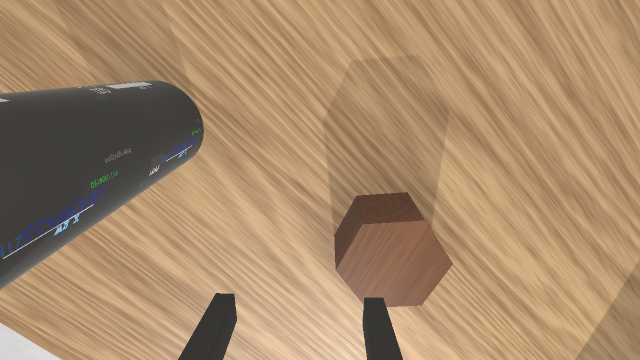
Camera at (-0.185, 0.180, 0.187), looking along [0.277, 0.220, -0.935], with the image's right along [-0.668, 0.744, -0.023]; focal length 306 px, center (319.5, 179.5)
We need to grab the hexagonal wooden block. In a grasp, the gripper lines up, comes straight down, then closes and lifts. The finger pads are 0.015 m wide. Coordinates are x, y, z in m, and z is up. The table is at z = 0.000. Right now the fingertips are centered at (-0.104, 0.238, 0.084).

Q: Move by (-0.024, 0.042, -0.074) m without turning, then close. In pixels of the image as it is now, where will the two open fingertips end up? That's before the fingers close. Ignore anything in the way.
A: (338, 239) and (421, 241)

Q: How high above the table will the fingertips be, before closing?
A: 0.010 m

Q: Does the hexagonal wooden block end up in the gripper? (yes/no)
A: no
